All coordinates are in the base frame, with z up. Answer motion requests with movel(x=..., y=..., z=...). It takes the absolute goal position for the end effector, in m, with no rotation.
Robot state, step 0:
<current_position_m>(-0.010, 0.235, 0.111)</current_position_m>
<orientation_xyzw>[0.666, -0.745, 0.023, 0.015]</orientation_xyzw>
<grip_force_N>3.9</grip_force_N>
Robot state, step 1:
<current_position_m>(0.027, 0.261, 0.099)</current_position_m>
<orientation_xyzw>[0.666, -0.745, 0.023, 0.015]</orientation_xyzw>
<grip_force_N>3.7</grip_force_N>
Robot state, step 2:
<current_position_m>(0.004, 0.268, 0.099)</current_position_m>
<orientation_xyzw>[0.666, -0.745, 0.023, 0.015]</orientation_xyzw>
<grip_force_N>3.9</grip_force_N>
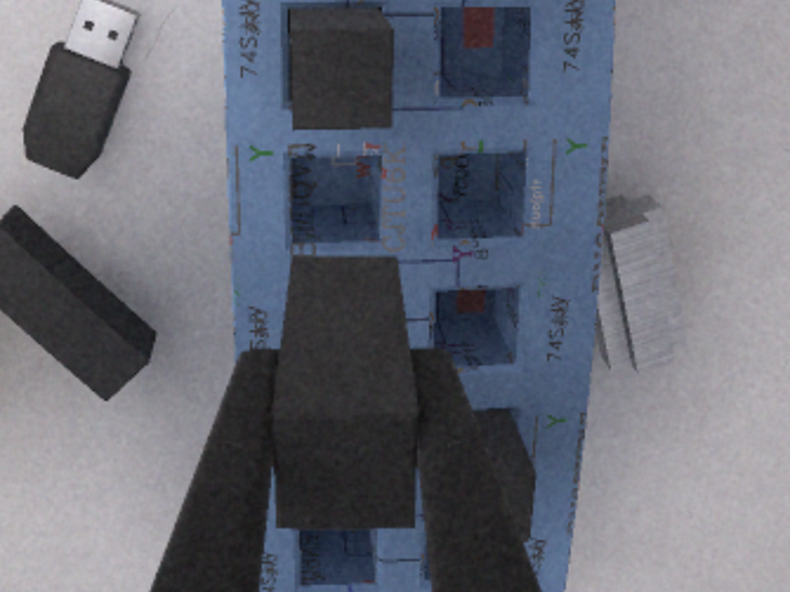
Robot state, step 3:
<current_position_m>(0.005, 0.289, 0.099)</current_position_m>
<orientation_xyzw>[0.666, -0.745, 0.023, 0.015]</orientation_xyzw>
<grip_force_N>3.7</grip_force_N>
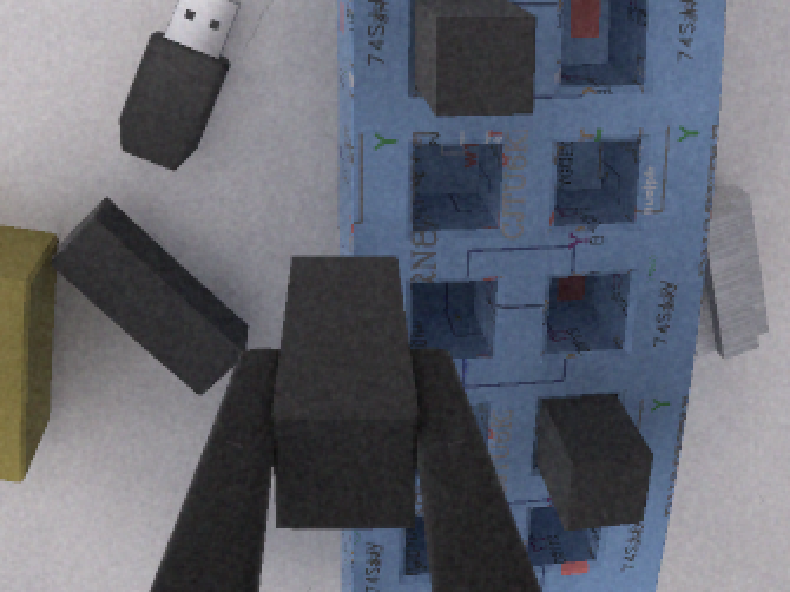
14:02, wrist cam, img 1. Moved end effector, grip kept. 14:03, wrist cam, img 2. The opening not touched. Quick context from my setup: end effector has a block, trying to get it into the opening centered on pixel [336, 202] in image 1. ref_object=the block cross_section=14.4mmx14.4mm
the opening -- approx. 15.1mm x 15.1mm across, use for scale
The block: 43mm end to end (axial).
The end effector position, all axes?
(0.005, 0.289, 0.099)
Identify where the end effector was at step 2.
(0.004, 0.268, 0.099)
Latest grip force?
3.7 N
